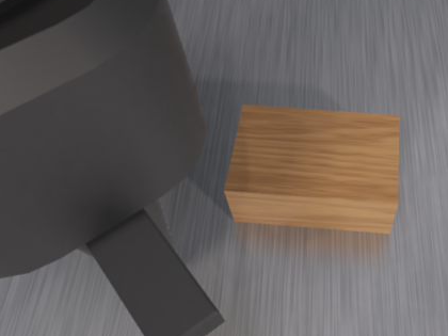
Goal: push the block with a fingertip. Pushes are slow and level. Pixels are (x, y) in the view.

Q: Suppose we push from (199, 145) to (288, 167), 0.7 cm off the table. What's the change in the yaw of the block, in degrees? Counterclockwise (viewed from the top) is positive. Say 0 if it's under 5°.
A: 0
